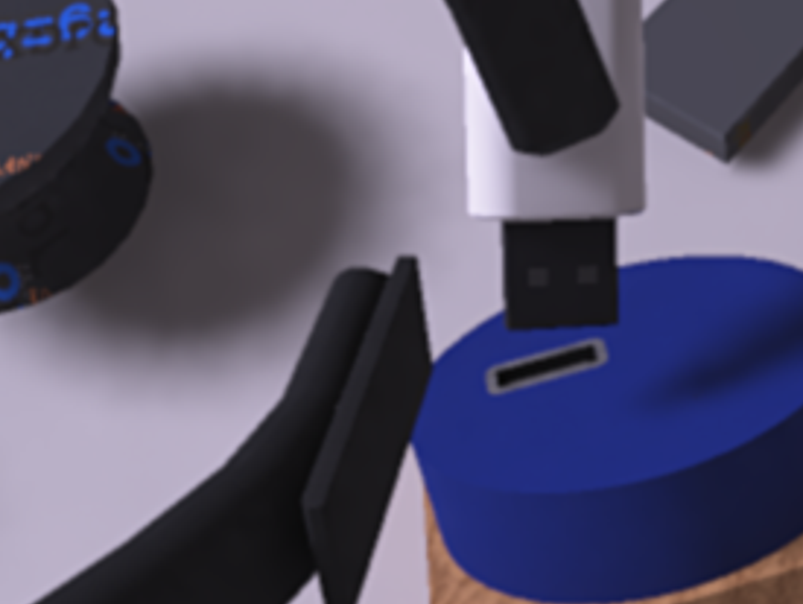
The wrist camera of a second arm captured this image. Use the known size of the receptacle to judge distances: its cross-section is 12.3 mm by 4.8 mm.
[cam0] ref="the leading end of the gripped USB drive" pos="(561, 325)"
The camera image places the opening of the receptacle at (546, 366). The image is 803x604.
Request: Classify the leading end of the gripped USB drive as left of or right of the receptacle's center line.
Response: Right

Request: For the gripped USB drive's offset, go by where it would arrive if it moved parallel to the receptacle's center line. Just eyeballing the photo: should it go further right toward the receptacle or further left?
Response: It should go further left.

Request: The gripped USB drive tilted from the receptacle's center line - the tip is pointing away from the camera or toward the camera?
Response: Toward

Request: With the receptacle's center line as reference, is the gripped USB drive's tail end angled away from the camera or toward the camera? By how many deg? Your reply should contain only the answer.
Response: Away, 17°

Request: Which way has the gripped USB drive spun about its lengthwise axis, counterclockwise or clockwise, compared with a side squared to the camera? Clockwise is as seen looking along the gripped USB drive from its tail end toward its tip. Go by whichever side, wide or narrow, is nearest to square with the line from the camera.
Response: Counterclockwise

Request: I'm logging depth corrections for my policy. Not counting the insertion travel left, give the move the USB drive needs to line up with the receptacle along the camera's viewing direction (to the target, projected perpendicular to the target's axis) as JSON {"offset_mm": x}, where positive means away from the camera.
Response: {"offset_mm": 17.5}

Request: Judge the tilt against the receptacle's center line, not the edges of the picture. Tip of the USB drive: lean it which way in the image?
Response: Right

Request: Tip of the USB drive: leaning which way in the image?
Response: Left

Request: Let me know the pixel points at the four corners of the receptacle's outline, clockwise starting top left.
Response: (494, 371), (594, 343), (598, 361), (497, 389)

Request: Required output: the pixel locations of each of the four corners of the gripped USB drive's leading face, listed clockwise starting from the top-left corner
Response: (503, 325), (613, 319), (620, 325), (507, 332)

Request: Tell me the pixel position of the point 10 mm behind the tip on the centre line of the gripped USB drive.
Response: (559, 233)

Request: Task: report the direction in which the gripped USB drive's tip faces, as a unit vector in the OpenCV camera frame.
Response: [0.01, 1.00, 0.07]

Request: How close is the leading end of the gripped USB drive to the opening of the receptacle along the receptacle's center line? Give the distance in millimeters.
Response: 13.3 mm

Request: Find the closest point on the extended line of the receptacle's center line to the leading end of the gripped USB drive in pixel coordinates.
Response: (519, 269)

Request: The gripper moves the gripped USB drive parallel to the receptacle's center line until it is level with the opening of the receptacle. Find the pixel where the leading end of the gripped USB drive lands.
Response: (590, 429)

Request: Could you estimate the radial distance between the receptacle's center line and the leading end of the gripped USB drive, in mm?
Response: 17.8 mm
